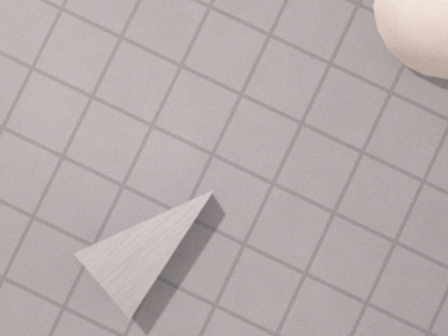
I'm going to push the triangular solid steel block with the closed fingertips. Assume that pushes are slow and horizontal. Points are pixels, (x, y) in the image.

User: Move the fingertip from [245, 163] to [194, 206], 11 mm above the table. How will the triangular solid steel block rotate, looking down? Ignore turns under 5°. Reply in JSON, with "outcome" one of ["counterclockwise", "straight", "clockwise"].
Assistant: {"outcome": "straight"}
